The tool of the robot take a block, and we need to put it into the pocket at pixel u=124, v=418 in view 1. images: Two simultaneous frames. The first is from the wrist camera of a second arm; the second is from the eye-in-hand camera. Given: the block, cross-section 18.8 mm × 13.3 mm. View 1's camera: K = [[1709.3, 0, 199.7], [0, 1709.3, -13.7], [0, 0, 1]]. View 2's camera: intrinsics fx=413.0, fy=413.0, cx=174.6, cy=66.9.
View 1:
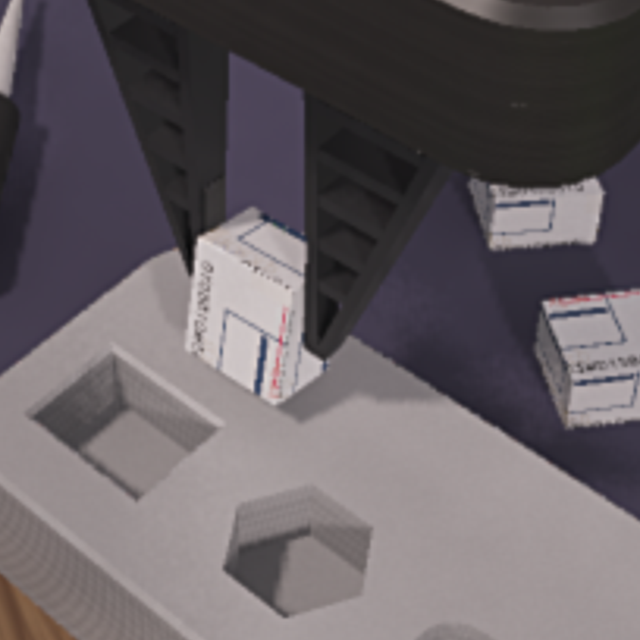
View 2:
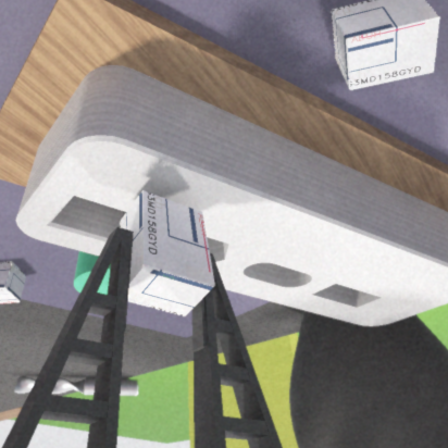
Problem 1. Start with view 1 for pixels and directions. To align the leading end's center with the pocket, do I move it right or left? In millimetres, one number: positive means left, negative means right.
21.3

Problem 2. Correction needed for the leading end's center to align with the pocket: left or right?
left

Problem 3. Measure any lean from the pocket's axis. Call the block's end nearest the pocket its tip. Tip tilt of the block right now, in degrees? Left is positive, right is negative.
+6.6°

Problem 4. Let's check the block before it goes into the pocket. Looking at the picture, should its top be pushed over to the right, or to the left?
Left

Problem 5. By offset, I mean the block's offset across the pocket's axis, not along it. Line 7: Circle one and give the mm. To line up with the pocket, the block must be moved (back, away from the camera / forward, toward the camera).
Forward, toward the camera, 7.4 mm

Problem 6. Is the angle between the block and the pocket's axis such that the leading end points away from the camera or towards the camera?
towards

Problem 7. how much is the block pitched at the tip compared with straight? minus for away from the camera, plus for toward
+10.5°

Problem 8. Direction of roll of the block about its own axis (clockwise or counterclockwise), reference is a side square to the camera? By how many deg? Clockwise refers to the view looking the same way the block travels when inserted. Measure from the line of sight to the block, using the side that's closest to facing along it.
34.3° clockwise
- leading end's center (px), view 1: [256, 360]
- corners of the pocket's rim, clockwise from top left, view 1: [30, 413], [112, 347], [218, 424], [137, 496]
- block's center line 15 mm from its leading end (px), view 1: [266, 283]
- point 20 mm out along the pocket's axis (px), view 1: [118, 332]
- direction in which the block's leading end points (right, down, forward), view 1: [-0.09, 0.90, 0.44]
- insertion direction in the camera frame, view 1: [0.02, 0.80, 0.60]
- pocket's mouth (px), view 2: [98, 222]
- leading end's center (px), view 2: [161, 216]
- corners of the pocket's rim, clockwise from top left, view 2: [74, 197], [147, 220], [119, 244], [50, 224]
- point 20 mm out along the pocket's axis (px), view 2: [88, 293]
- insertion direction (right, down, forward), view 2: [0.00, -0.66, 0.75]
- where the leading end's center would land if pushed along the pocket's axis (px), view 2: [161, 202]
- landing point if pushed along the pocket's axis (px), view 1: [256, 377]
